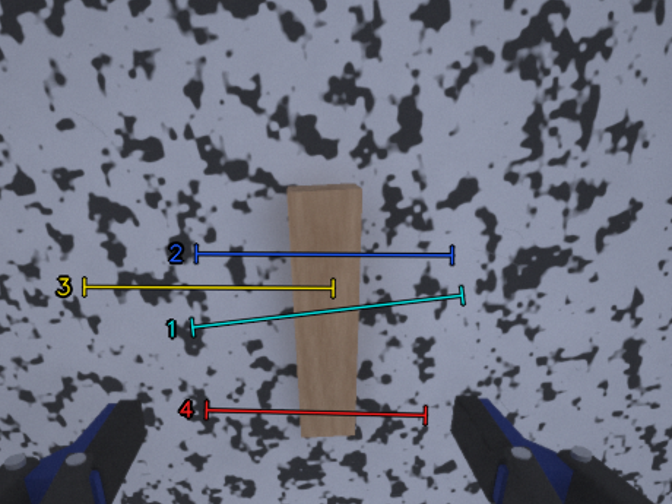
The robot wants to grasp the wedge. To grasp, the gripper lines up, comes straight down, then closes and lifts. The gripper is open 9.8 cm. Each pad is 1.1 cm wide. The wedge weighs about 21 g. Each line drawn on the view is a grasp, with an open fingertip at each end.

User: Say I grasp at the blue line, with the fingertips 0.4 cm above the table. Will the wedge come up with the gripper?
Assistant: Yes.
